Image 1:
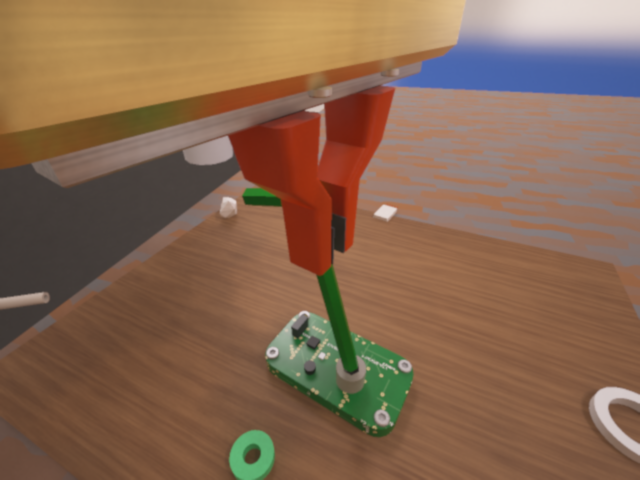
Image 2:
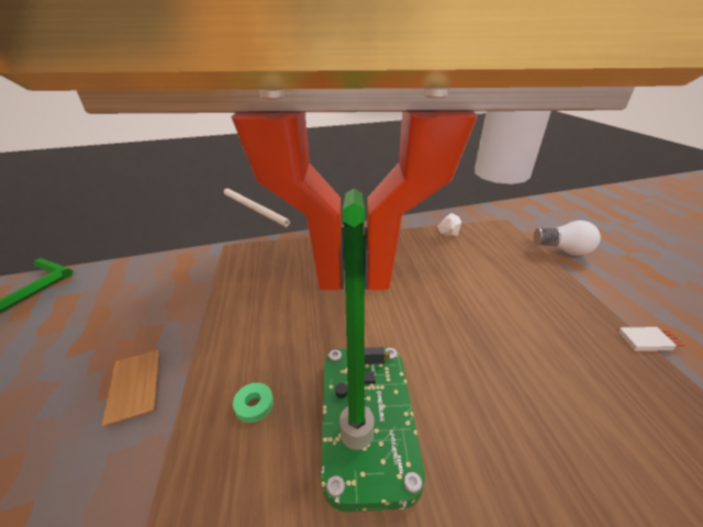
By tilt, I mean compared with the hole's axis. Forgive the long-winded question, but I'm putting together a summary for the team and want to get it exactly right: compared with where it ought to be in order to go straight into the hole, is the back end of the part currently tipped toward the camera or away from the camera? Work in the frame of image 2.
Away
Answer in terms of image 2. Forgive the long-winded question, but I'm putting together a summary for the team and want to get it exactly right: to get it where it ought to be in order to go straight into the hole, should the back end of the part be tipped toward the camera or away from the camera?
Toward
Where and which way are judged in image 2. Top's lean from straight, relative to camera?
16° away from the camera.
